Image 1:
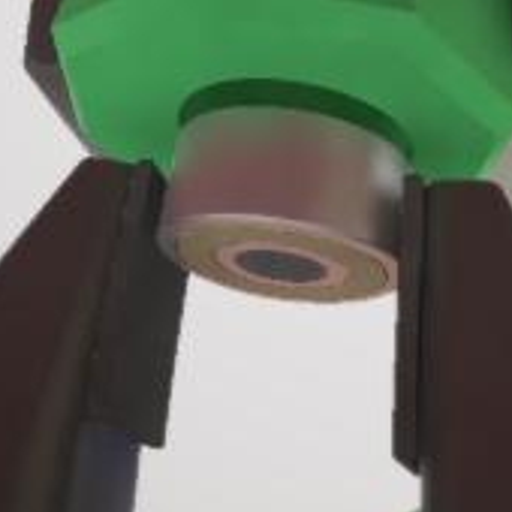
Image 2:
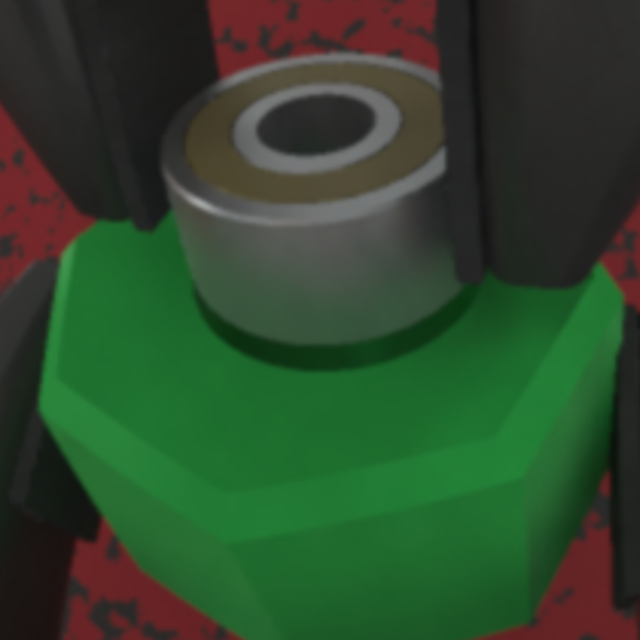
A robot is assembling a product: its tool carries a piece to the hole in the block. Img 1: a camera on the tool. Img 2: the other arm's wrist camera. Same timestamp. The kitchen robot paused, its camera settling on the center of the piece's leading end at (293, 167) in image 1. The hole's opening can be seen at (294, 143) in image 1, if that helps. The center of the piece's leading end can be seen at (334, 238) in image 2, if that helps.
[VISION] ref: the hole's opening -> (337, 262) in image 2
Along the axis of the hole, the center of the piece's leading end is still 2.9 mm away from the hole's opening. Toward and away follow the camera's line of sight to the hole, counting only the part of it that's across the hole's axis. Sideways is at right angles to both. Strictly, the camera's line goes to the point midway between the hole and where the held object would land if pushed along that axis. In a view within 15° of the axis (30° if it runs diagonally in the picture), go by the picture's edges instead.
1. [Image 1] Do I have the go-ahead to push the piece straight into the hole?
Yes. It's lined up and straight, so push it straight in.
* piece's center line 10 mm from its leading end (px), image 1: (282, 252)
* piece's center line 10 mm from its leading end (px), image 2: (318, 140)
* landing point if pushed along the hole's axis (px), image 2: (339, 263)
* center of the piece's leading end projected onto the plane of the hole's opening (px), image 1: (296, 144)
